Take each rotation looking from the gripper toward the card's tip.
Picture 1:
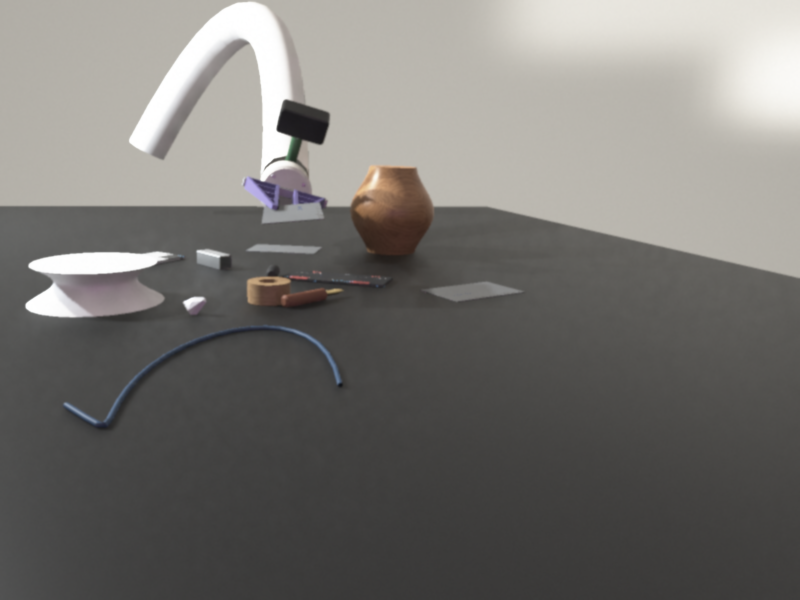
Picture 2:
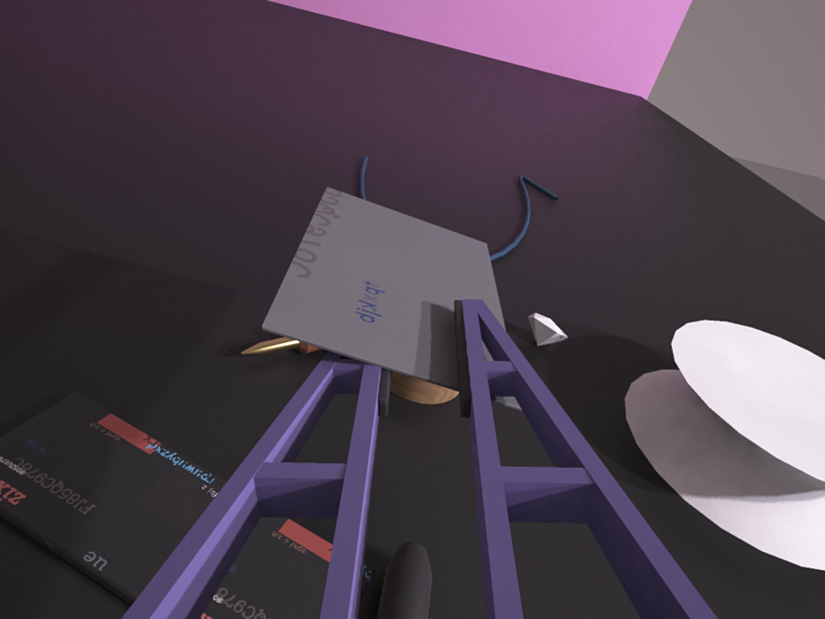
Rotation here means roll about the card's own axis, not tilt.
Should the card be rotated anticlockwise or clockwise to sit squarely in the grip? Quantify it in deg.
20 degrees anticlockwise
